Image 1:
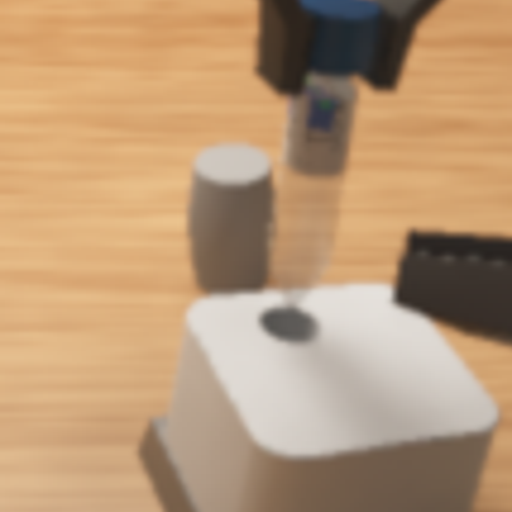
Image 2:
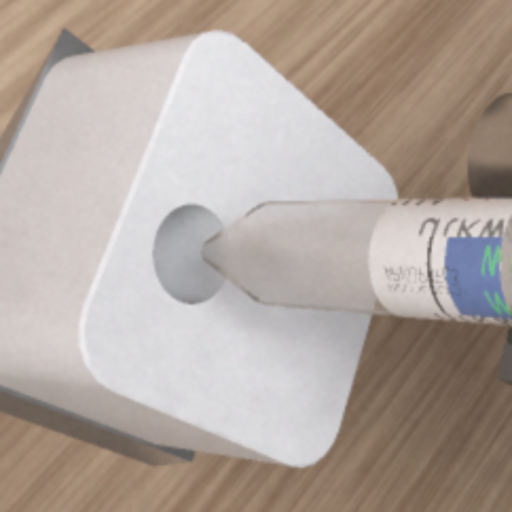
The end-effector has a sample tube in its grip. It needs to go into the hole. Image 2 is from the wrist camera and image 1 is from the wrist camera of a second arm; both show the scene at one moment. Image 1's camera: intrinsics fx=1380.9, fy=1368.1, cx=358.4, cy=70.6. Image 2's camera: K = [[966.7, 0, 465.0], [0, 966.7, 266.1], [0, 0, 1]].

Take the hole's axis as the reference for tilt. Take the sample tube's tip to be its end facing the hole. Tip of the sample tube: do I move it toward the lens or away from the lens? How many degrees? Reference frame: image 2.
Toward the lens, 3°

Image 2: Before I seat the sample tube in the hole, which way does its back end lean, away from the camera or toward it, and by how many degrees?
Toward the camera, by 3 degrees.

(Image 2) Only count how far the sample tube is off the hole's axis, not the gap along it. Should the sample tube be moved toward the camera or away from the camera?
away from the camera

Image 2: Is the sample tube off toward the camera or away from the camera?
toward the camera

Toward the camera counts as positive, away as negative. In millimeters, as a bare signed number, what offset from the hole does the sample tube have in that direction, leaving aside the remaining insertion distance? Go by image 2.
1.2
